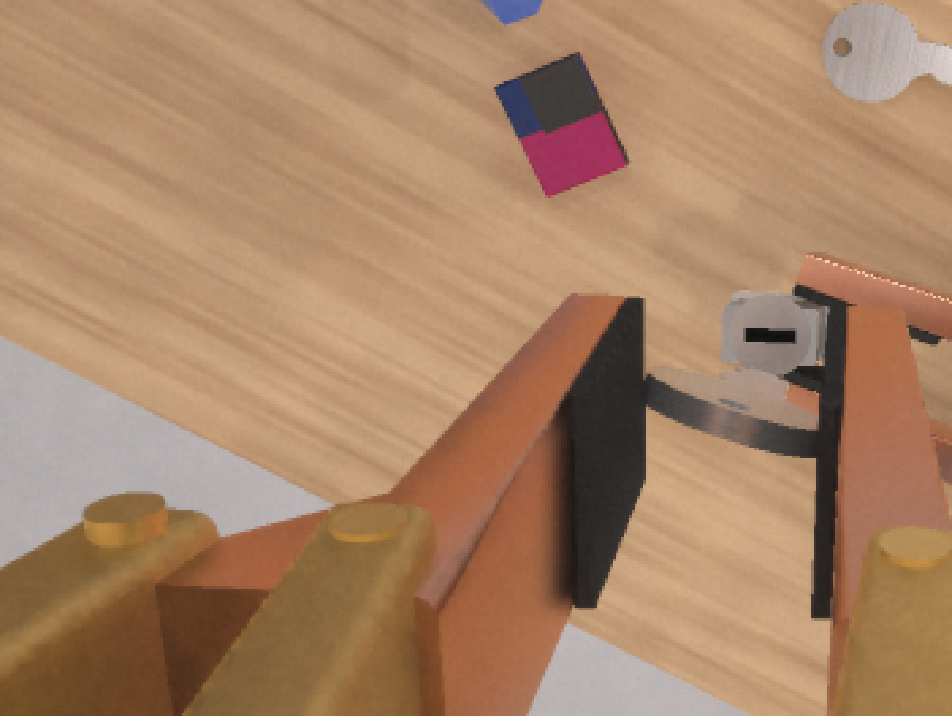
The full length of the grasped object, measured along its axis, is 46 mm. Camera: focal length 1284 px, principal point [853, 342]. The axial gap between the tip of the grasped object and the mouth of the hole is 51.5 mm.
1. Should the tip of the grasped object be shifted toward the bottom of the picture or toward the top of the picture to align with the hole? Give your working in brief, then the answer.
Tip at [758, 377], hole at [770, 335]
Gap along the axis ≈ 51.5 mm
Pushed straight in, it lands at [779, 347]
Its miss has a component of 11.6 px toward the bottom of the picture
Scale that way ≈ 5.59 px/mm
Offset = 11.6 / 5.59 = 2.1 mm
Final answer: up
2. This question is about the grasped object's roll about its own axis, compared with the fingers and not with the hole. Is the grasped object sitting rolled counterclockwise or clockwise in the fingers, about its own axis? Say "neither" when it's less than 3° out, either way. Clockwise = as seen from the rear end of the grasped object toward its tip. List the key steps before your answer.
Across its tip, its midline runs from [749, 374] to [767, 380]
Square in the fingers, that would run from [748, 377] to [767, 377]
So it's rolled about 16° clockwise
Final answer: clockwise
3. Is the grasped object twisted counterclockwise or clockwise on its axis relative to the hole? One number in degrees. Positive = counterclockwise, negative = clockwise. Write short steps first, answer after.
Across its tip, its midline runs from [749, 374] to [767, 380]
Matched to the hole, that would run from [748, 377] to [767, 377]
So it's rolled about 16° clockwise
Final answer: -16
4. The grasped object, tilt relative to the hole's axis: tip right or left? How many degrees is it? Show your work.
Tip at [758, 377]
30 mm back along its center line: [739, 404]
If it were straight, that would be at [739, 404]
The difference has a component of 0.0 px right
At about 8.68 px/mm, that's 0.0 / 8.68 = 0.0 mm
Its rear end leans asin(0.0 / 30) = 0° that way
Final answer: 0°
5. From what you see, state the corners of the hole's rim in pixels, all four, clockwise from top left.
[744, 327], [795, 330], [795, 343], [744, 341]
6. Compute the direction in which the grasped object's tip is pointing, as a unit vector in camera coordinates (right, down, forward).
[0.00, -0.08, 1.00]
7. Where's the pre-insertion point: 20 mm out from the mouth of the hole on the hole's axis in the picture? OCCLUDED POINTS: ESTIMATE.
[762, 344]
